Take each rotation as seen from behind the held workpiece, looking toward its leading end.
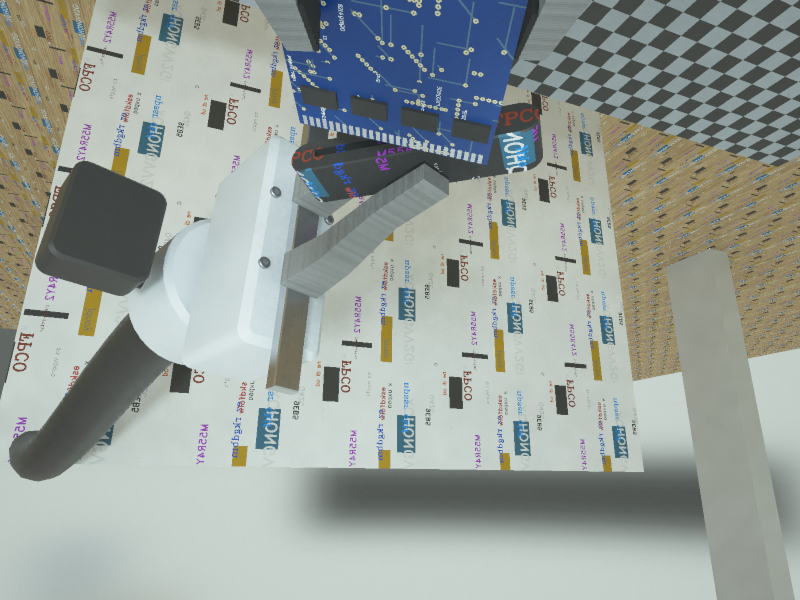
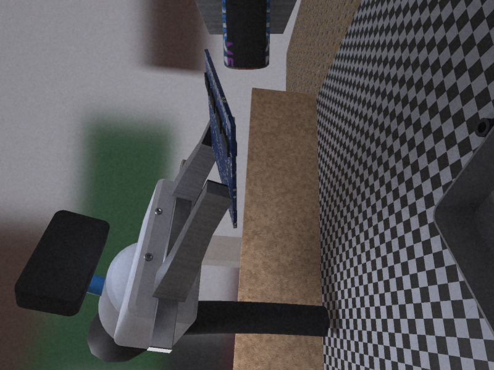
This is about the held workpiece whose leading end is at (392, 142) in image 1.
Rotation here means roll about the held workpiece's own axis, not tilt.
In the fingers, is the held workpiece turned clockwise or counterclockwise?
clockwise
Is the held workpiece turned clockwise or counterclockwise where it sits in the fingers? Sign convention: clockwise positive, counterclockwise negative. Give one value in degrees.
13
